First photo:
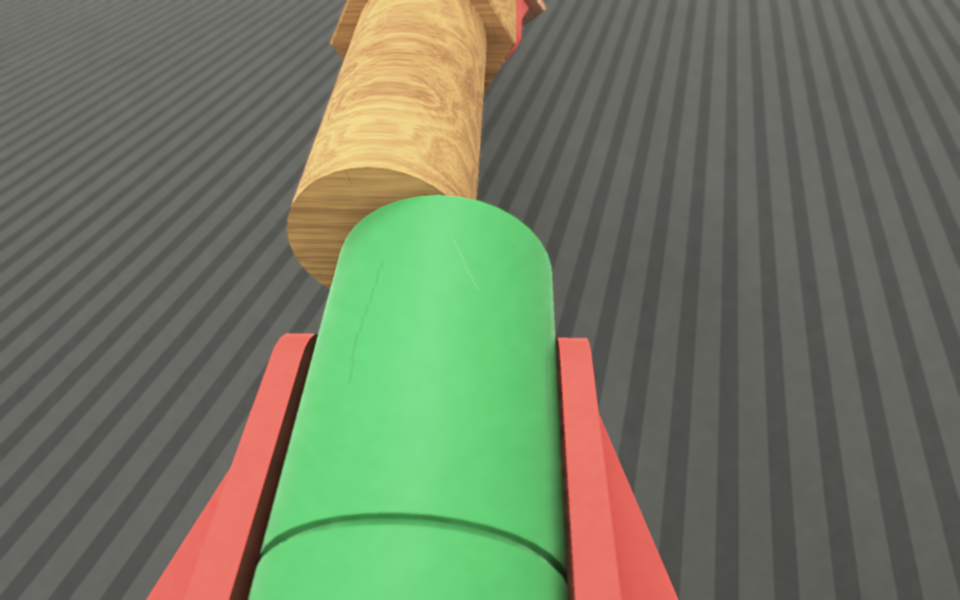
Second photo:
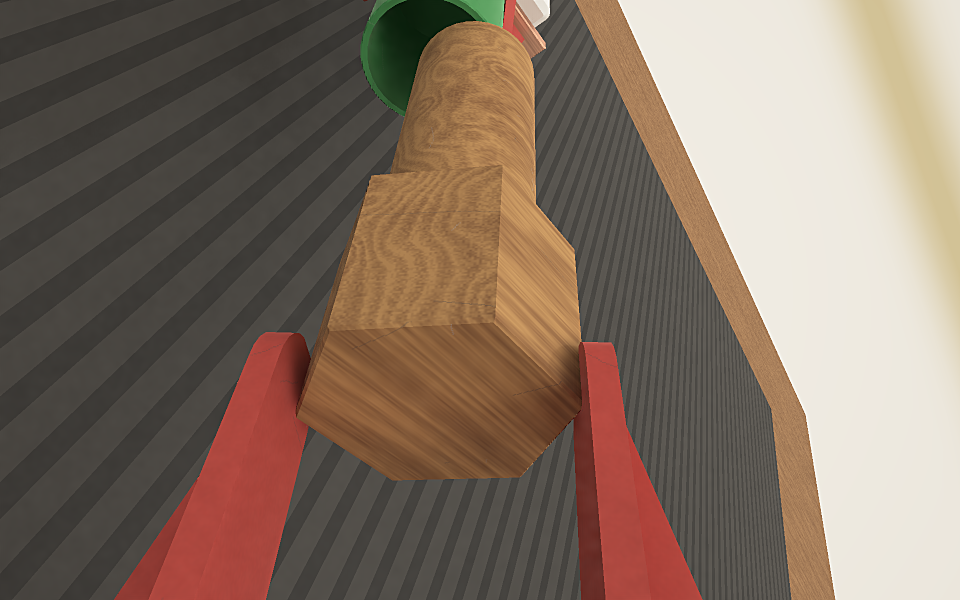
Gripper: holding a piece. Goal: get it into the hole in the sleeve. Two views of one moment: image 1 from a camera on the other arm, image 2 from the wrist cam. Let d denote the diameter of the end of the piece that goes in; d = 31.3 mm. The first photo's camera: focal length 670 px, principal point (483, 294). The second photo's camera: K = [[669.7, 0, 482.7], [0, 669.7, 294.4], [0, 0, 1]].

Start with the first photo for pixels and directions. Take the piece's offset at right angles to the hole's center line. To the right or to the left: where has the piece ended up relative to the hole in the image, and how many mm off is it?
To the left, 11.8 mm
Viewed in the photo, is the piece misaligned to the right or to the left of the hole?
Left
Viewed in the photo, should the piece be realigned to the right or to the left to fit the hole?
Right
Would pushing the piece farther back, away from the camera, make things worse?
No
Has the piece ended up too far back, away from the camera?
No
